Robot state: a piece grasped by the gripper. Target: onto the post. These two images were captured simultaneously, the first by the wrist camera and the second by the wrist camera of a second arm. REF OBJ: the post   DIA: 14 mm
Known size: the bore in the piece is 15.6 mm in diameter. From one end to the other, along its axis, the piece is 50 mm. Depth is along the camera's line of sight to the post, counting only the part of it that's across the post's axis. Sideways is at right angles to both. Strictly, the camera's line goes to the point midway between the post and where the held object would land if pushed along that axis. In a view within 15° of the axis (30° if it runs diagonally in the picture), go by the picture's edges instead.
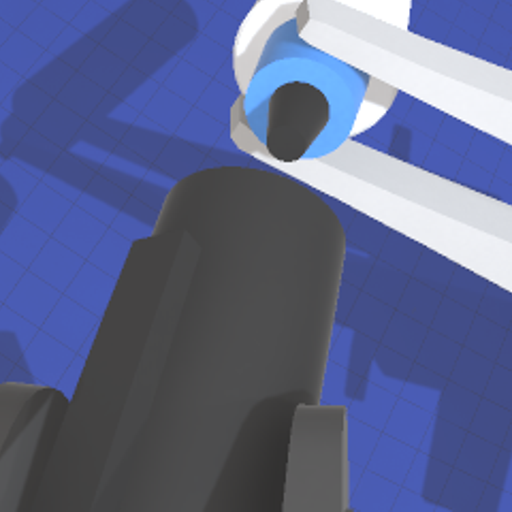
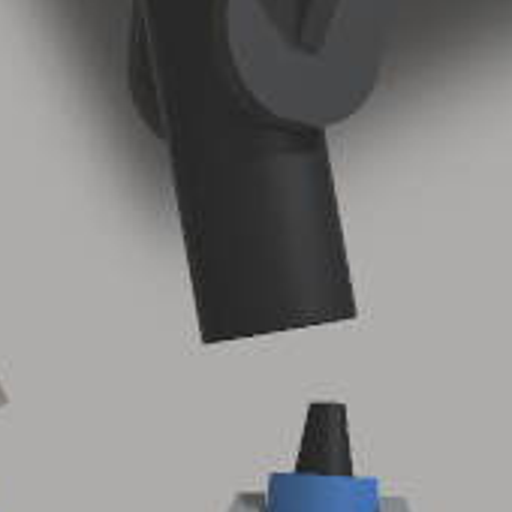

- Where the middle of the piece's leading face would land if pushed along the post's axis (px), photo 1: (268, 191)
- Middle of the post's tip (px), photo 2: (327, 403)
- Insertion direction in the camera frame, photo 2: [-0.06, 0.99, -0.12]
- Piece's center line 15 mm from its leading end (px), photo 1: (219, 357)
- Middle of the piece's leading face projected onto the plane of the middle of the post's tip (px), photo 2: (276, 399)

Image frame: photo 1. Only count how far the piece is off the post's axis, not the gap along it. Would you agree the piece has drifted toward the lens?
No

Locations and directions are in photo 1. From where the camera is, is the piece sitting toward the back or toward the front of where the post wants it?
back
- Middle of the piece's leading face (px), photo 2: (280, 331)
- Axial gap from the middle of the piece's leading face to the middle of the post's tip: 8.0 mm
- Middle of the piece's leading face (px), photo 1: (253, 231)
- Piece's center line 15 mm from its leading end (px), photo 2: (257, 205)

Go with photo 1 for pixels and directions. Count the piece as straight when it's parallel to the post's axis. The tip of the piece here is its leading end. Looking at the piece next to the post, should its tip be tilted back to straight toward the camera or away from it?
Its tip should be tilted back away from the camera.

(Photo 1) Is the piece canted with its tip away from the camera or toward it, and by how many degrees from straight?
Tip toward the camera, 14.5°
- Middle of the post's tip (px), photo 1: (286, 144)
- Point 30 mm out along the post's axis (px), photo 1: (215, 330)
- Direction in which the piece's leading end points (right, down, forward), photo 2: [0.17, 0.98, 0.00]
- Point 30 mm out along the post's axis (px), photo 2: (341, 154)
